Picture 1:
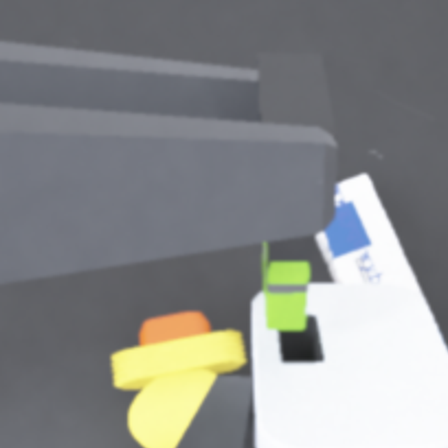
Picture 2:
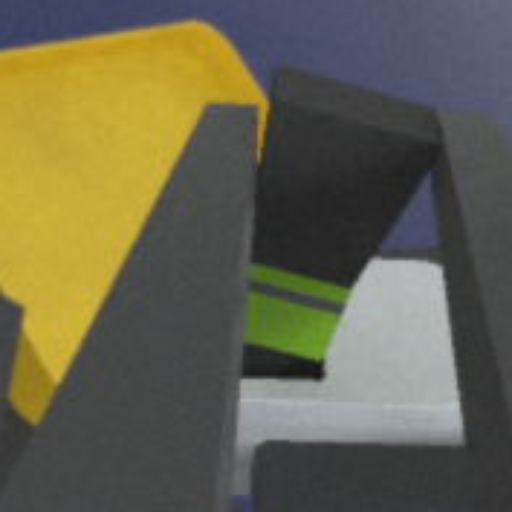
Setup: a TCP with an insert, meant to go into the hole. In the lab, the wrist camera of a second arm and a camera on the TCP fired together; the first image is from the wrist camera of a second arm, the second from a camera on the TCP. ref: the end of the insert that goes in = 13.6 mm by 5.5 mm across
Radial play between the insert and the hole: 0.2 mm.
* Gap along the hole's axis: 6.7 mm
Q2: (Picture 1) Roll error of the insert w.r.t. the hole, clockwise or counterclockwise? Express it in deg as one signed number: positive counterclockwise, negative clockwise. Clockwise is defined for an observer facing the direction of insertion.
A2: 0
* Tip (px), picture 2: x=270, y=332
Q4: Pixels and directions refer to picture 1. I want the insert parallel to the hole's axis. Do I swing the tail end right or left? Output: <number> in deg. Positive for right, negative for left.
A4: -2
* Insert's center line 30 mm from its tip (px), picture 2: x=348, y=130
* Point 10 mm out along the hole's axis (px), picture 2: x=270, y=297
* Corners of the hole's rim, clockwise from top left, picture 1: x=277, y=315, x=315, y=314, x=324, y=362, x=282, y=363
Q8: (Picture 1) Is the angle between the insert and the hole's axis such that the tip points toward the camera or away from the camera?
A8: Away
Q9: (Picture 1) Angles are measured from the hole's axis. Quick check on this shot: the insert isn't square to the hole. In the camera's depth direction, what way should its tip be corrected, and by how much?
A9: Toward the camera, 16°
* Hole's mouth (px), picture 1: x=299, y=337
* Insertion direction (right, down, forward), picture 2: [-0.02, 0.92, 0.40]
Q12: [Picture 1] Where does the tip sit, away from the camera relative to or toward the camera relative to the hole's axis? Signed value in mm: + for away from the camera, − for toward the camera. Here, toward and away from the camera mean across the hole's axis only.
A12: -0.4
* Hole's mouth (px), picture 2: x=268, y=360
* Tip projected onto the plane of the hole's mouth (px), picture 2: x=269, y=374
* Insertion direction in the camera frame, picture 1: [-0.01, 0.91, 0.42]
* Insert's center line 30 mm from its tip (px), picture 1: x=292, y=117
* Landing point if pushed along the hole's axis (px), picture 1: x=283, y=339
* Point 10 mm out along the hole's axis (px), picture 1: x=300, y=277
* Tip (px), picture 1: x=283, y=298
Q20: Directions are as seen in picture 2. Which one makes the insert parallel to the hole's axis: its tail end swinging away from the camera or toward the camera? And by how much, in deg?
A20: Toward, 1°
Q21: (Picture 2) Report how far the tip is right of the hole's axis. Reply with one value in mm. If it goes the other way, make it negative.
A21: 0.2
